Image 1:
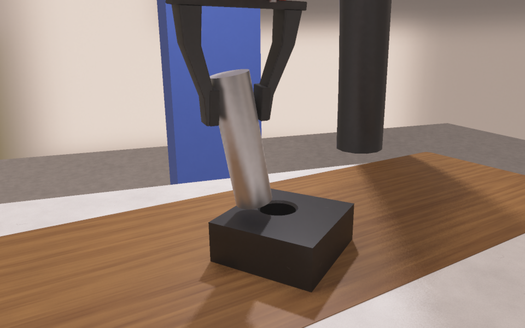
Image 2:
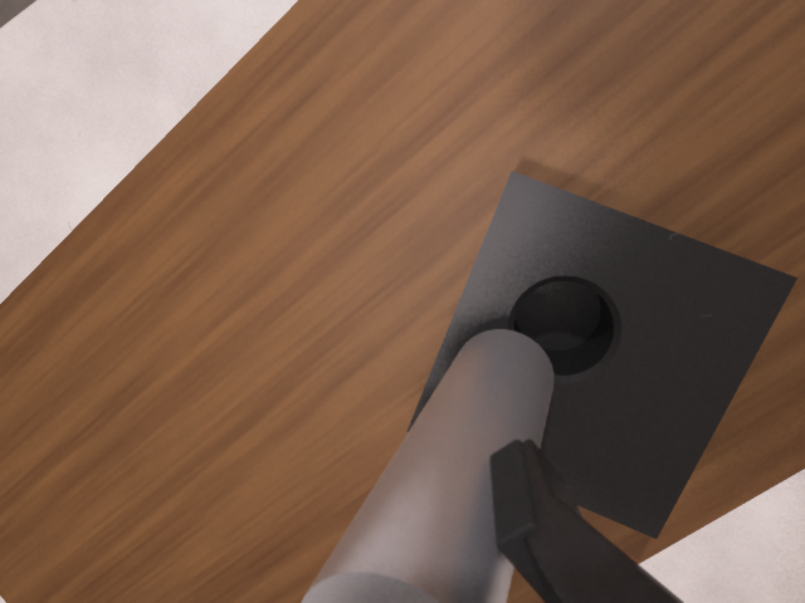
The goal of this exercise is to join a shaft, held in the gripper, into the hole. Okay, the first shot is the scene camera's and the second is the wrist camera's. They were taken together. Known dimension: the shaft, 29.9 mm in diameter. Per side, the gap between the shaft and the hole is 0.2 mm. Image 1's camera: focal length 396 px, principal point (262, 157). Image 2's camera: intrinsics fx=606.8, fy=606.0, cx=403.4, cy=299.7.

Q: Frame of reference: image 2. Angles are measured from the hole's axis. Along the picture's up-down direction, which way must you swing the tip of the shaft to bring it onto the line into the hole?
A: Downward

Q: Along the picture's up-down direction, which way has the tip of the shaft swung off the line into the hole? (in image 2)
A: Upward

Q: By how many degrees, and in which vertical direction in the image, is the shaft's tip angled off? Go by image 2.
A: 7° up

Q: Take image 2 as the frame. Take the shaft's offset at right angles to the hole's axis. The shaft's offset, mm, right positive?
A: -18 mm

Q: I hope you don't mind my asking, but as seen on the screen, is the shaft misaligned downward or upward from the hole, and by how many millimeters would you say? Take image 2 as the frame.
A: Downward, 12 mm

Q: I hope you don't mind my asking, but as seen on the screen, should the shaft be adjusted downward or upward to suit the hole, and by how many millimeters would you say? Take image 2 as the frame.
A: Upward, 12 mm

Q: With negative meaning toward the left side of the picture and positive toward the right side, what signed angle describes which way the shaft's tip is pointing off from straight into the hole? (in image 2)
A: +8°

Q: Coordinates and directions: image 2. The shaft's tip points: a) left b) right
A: b

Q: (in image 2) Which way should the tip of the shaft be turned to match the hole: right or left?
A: Left
